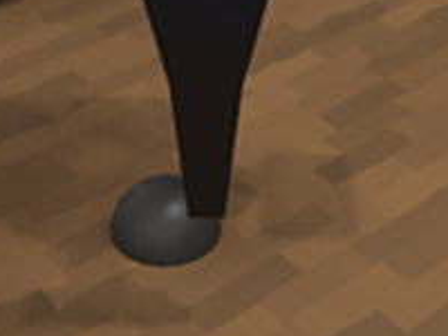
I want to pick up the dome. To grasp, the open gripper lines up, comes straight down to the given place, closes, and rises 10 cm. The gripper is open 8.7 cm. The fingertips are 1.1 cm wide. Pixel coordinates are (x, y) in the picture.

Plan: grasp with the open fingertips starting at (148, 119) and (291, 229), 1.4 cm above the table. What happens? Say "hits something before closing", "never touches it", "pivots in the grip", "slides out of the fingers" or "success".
never touches it
